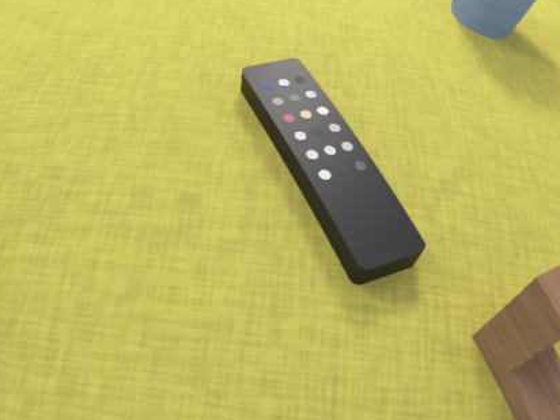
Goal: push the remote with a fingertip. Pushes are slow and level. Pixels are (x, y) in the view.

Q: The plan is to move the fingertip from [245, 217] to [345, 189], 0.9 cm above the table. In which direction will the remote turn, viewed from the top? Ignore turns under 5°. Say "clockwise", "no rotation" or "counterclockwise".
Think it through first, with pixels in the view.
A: In the view, it goes mostly right.
The center of mass is at [324, 155].
The push's line passes below the center of mass.
Pushing right, below the center of mass, turns it counterclockwise.
Answer: counterclockwise
